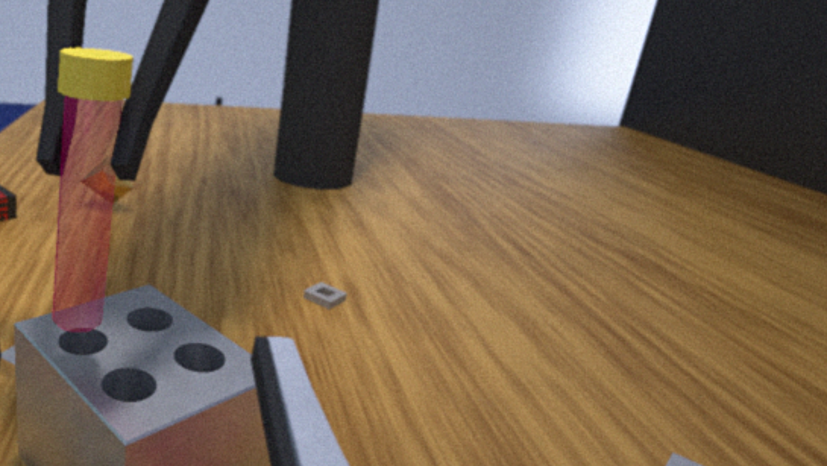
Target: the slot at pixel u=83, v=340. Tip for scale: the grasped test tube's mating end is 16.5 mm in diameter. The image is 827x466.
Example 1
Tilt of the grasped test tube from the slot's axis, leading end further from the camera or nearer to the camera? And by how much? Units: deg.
further, 1.3 degrees
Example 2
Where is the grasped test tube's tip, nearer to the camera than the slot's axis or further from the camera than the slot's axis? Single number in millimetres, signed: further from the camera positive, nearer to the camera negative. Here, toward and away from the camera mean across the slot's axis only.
-12.6
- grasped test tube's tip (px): (77, 320)
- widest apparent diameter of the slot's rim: 50 px
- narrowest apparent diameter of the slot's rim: 27 px
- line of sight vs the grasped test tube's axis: 58.1 degrees
